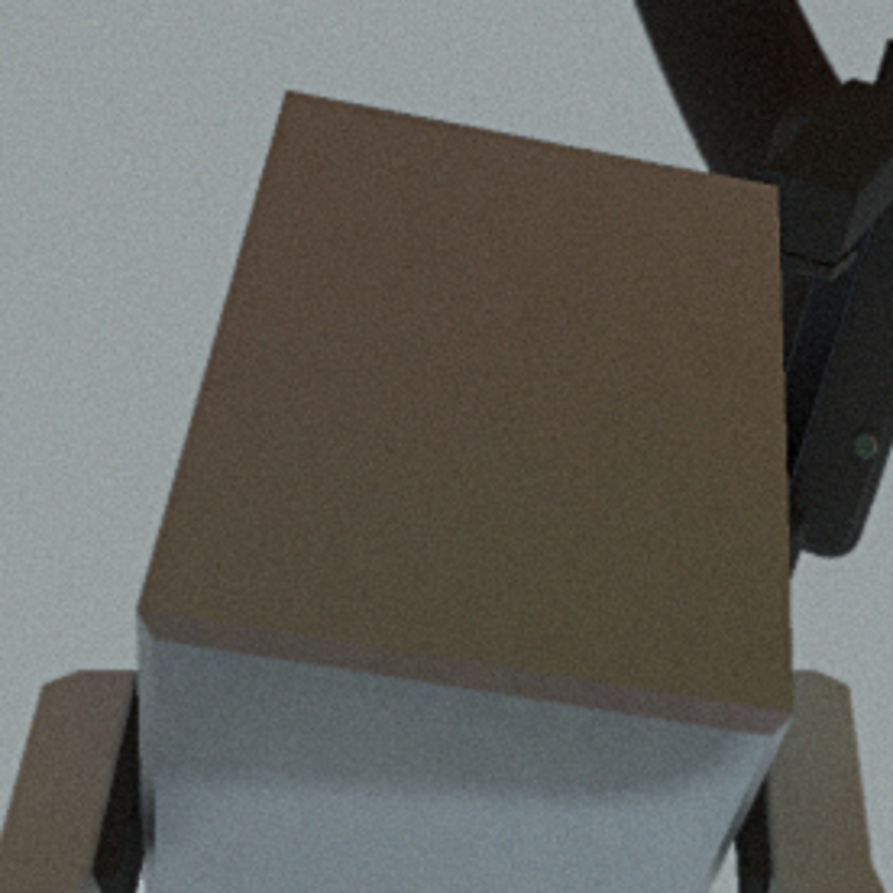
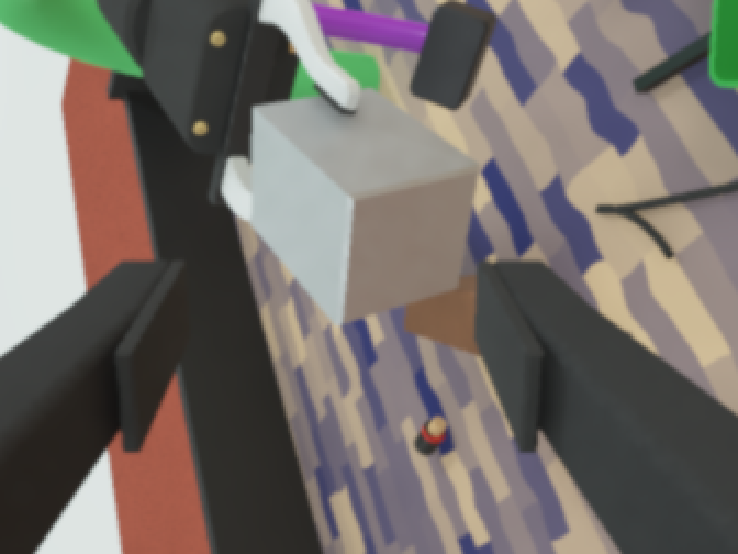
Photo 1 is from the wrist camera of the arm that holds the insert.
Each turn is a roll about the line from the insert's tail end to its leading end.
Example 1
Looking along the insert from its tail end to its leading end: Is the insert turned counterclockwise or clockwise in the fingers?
Clockwise
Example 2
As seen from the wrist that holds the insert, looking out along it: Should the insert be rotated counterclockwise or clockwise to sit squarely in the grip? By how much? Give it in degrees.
Counterclockwise, 11 degrees
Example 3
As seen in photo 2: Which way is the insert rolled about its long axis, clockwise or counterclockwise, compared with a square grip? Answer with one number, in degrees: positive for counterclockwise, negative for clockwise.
11
